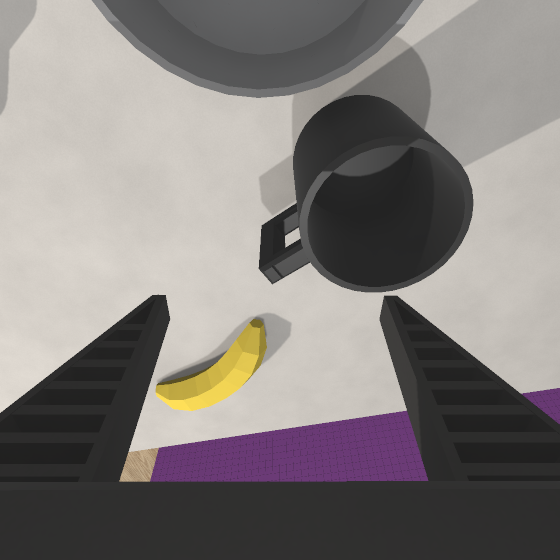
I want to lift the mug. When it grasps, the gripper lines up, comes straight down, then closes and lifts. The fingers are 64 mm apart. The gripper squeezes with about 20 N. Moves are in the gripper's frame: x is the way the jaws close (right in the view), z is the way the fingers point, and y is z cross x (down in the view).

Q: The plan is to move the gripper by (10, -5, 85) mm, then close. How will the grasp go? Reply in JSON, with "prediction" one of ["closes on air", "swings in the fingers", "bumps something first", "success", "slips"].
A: {"prediction": "success"}

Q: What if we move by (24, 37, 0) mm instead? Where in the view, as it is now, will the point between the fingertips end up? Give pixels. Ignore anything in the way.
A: (342, 389)

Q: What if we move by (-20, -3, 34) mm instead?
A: (221, 242)

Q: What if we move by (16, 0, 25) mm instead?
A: (320, 262)

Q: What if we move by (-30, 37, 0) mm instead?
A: (188, 389)

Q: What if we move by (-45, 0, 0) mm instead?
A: (124, 307)

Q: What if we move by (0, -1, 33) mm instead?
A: (275, 249)

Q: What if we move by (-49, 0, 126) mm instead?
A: (187, 164)

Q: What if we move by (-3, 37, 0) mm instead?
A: (266, 389)
